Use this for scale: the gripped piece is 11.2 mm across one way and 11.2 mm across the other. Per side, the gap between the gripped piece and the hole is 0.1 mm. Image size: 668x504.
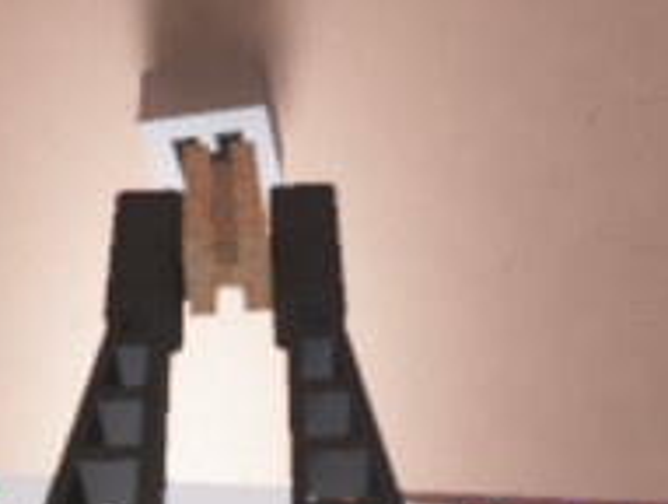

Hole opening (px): [213, 160]
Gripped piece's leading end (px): [222, 175]
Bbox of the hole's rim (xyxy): [173, 131, 251, 187]
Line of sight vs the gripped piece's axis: 23°
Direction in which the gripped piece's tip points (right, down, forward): [-0.08, -0.39, 0.92]
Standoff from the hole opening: 7.8 mm
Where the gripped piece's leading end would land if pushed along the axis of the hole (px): [222, 141]
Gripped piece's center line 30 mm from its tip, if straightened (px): [221, 328]
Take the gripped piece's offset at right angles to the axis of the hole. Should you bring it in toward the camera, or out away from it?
Out away from it
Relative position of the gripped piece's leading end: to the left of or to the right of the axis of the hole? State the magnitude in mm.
Right, 1.5 mm
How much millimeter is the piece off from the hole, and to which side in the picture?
1.5 mm to the right
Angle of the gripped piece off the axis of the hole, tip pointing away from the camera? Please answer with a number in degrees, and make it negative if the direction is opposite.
23
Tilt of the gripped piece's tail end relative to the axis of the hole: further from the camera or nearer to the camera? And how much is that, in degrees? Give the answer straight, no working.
Nearer, 23°
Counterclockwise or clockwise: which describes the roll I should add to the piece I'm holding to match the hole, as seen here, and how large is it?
Counterclockwise, 8°.
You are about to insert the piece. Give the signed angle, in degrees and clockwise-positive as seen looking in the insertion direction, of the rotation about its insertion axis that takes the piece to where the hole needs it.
-8°
